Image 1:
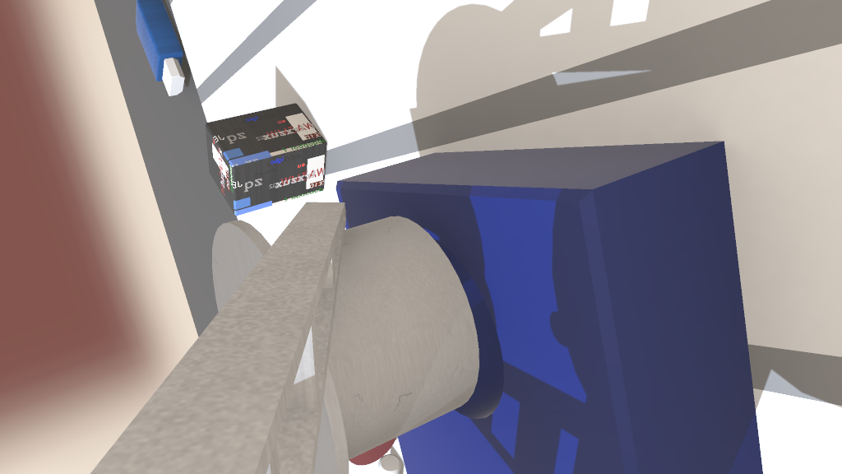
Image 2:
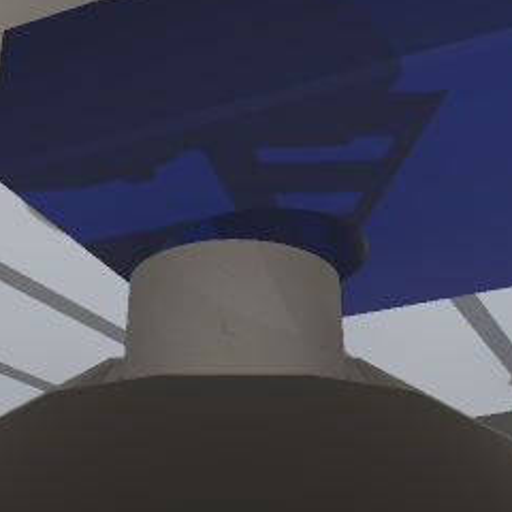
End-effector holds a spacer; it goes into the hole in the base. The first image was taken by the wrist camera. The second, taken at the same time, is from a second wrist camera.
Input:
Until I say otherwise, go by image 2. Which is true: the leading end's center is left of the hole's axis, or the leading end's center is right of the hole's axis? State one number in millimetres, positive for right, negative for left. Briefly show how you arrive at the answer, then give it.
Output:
Leading end at [234, 286], hole at [263, 258]
Gap along the axis ≈ 5.6 mm
Pushed straight in, it lands at [233, 259]
Its miss has a component of 30.0 px left
Scale that way ≈ 5.15 px/mm
Offset = 30.0 / 5.15 = 5.8 mm
So: -5.8
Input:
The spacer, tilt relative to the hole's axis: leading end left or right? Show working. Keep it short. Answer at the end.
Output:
Leading end at [234, 286]
10 mm back along its center line: [234, 337]
If it were straight, that would be at [236, 336]
The difference has a component of 2.0 px left
At about 5.43 px/mm, that's 2.0 / 5.43 = 0.4 mm
Its rear end leans asin(0.4 / 10) = 2° that way, so its leading end points right
So: right
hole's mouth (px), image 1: [440, 326]
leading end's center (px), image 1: [417, 312]
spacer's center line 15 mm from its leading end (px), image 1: [351, 338]
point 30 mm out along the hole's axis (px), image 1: [309, 383]
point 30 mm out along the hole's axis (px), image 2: [273, 414]
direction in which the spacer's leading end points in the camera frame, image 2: [0.00, -0.84, 0.54]
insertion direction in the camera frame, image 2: [-0.04, -0.84, 0.54]
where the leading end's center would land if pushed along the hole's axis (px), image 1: [440, 303]
